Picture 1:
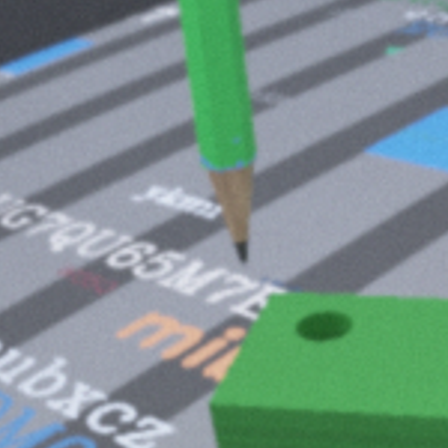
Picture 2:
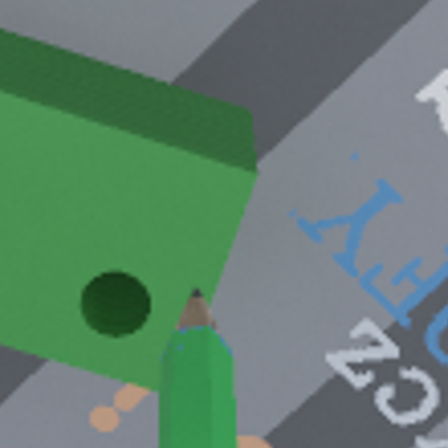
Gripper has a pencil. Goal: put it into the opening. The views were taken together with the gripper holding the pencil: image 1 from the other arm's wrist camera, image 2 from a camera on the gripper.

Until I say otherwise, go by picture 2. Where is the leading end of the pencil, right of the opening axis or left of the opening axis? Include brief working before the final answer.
Leading end at (196, 290), opening at (115, 304)
Gap along the axis ≈ 18.6 mm
Pushed straight in, it lands at (196, 240)
Its miss has a component of 76.2 px right
Scale that way ≈ 7.15 px/mm
Offset = 76.2 / 7.15 = 10.7 mm
=> right
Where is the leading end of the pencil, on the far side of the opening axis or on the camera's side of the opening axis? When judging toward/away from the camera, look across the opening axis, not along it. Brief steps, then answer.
Picture 2: leading end at (196, 290), opening at (115, 304)
Picture 1: leading end at (244, 263), opening at (324, 326)
Let g be the gap along the axis, d the offset away from picture 2's camera, and s the offset to the right in picture 2
s ≈ 10.7 mm
In picture 2 it looks -3.1 mm out along the axis: 0.39 g + 0.92 d - 0.06 s = -3.1
In picture 1 it looks 11.1 mm out along the axis: 0.86 g + 0.5 d + 0.03 s = 11.1
Solving: g = 18.7 mm, d = -10.6 mm
=> camera's side
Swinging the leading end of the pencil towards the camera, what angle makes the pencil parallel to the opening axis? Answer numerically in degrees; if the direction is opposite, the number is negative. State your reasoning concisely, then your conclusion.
Leading end at (196, 290)
30 mm back along its center line: (197, 414)
If it were straight, that would be at (195, 392)
The difference has a component of 22.8 px away from the camera
At about 8.2 px/mm, that's 22.8 / 8.2 = 2.8 mm
Its tail end leans asin(2.8 / 30) = 5° that way, so its leading end points towards the camera
=> -5
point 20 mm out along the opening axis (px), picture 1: (312, 220)
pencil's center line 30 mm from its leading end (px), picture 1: (218, 76)
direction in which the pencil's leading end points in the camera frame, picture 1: [0.06, 0.90, 0.42]
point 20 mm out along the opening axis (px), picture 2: (107, 364)
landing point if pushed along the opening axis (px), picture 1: (259, 364)
